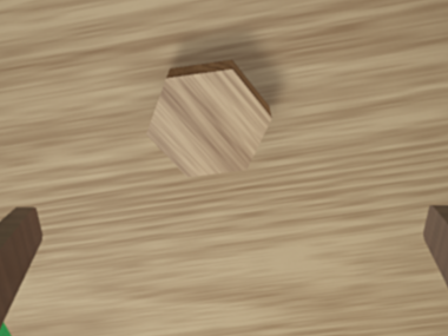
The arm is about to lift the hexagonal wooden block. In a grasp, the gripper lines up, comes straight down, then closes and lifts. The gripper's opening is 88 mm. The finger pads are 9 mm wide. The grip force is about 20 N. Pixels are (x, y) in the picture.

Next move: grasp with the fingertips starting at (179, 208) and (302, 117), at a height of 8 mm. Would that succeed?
No
